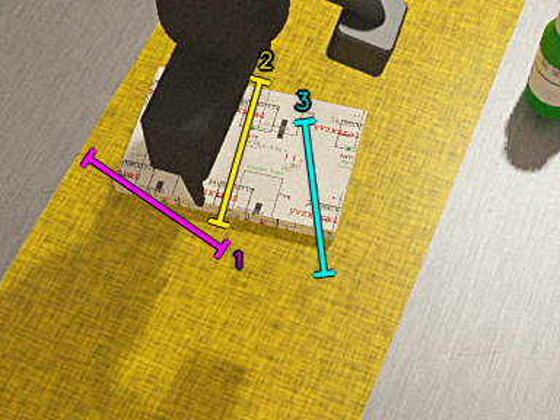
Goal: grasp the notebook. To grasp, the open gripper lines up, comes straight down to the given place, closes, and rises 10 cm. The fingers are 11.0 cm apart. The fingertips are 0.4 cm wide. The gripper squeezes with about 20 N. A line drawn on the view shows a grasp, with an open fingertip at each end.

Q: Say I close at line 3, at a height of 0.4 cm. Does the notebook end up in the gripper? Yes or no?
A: No
